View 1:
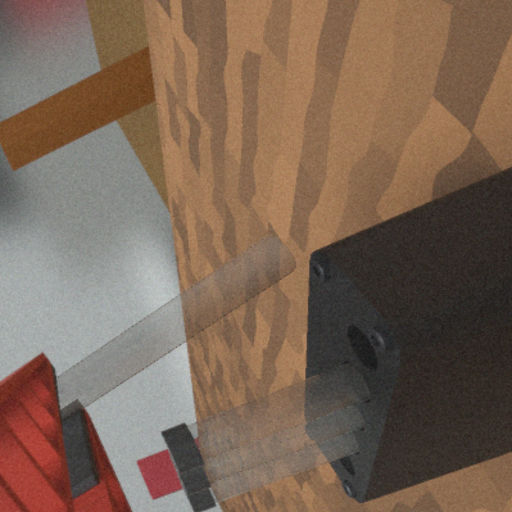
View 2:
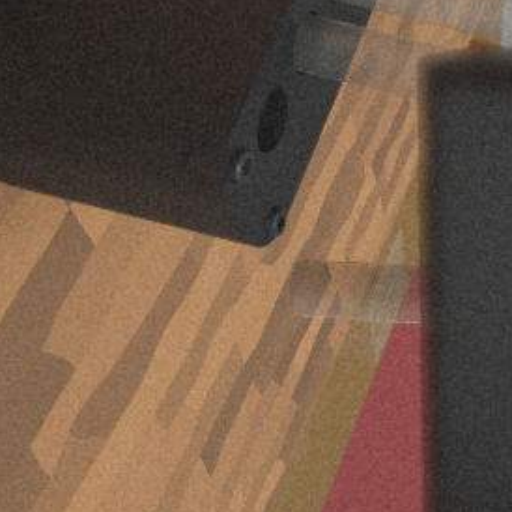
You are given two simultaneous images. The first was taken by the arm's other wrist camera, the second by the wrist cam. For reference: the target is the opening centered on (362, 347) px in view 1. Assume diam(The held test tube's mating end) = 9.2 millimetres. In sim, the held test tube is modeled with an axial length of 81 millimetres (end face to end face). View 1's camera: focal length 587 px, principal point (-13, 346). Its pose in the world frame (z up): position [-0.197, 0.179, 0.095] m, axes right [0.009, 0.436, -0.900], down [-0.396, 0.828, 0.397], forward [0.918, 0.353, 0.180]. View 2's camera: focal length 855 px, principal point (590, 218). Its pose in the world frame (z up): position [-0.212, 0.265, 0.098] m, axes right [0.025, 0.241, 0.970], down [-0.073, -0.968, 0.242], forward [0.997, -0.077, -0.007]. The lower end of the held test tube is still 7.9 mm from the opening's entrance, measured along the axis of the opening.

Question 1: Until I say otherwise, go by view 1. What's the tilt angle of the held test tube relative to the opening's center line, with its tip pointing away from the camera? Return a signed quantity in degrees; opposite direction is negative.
-3

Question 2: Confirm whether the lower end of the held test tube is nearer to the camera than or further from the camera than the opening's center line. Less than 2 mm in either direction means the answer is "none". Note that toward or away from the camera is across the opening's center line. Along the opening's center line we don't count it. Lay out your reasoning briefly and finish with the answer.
View 1: tip at (283, 251), opening at (362, 347)
View 2: tip at (300, 287), opening at (273, 120)
Let g be the gap along the axis, d the offset away from view 1's camera, and s the offset downward in view 1
s ≈ -24.8 mm
In view 1 it looks 4.1 mm out along the axis: 0.94 g + 0.33 d + 0.03 s = 4.1
In view 2 it looks 25.1 mm across the axis (down is positive): -0.54 d - 0.84 s = 25.1
Solving: g = 7.9 mm, d = -7.9 mm
Answer: Nearer

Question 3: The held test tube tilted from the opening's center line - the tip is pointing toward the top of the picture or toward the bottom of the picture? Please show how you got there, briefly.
Tip at (283, 251)
50 mm back along its center line: (83, 384)
If it were straight, that would be at (61, 346)
The difference has a component of 42.2 px toward the bottom of the picture
At about 4.47 px/mm, that's 42.2 / 4.47 = 9.4 mm
Its rear end leans asin(9.4 / 50) = 11° that way, so its tip points toward the top of the picture
Answer: Up
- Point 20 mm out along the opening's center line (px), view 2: (399, 151)
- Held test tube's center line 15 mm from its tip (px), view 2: (390, 292)
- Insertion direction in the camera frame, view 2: [-0.97, -0.24, 0.01]
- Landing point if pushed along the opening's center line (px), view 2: (252, 275)
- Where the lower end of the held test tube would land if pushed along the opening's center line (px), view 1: (321, 234)

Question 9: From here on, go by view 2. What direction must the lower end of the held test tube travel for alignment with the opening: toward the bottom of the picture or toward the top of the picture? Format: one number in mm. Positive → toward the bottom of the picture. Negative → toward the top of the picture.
-24.4
